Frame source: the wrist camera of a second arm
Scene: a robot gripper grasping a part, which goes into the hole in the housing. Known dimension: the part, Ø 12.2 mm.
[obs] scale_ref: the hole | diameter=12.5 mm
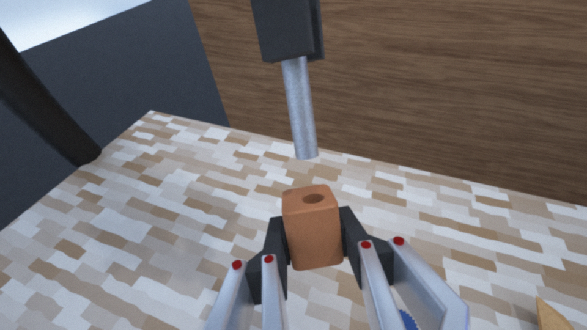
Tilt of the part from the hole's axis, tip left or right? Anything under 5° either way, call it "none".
none

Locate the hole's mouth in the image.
x=312, y=197

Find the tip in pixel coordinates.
x=307, y=156

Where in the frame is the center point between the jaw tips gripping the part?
x=297, y=60

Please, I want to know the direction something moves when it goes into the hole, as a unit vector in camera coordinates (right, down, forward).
[0.15, 0.94, 0.30]

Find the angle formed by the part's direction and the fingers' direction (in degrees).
0.0°

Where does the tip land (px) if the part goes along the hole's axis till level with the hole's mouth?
x=313, y=197
